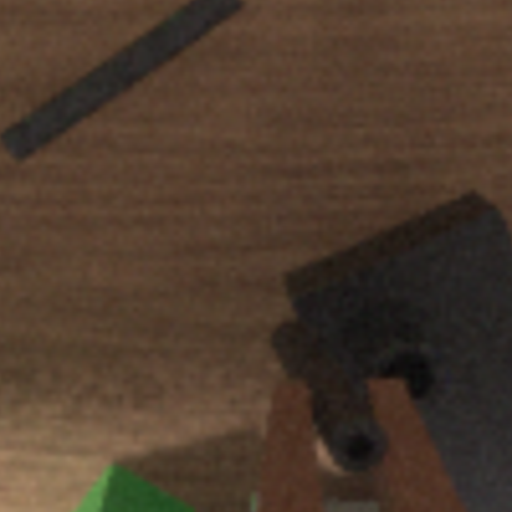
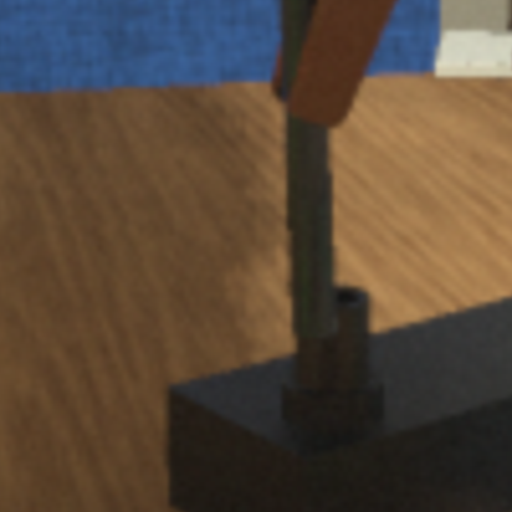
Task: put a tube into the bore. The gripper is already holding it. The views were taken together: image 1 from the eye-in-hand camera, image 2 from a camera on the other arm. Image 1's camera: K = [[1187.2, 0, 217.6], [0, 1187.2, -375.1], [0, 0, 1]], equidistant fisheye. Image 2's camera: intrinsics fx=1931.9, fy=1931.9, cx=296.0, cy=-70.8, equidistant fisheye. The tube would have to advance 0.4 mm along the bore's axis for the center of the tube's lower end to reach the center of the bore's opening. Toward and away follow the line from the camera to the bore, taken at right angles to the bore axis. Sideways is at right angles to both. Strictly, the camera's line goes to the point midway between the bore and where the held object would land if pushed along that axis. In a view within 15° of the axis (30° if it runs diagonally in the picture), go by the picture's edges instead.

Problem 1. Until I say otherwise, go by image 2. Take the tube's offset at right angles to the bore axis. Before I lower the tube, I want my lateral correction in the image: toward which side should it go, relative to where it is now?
The right.

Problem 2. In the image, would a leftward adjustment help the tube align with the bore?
No

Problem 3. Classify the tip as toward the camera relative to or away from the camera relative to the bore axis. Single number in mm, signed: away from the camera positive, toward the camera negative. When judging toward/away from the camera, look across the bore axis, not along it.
-17.4

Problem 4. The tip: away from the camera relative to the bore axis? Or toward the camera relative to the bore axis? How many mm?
Toward, 17.4 mm

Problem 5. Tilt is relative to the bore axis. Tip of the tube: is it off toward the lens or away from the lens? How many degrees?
Toward the lens, 4°

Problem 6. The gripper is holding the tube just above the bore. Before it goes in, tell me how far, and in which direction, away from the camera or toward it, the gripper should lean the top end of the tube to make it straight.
4 degrees, toward the camera

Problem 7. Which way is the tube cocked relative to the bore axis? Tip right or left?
Right

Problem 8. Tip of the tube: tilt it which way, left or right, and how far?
2° to the left
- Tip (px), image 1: [293, 339]
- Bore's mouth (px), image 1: [409, 379]
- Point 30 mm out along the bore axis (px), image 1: [449, 450]
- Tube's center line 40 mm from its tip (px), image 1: [347, 427]
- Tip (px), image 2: [314, 332]
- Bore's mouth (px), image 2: [333, 295]
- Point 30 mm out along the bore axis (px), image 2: [333, 91]
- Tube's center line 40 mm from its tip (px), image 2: [303, 39]
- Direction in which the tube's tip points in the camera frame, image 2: [0.04, 1.00, 0.06]
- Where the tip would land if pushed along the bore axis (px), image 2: [314, 335]
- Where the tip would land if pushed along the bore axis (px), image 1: [293, 339]

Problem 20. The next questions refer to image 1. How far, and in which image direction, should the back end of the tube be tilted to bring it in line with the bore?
5° to the left

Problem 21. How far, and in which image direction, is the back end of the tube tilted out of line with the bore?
5° to the right

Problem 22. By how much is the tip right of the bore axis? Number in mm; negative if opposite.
-12.7
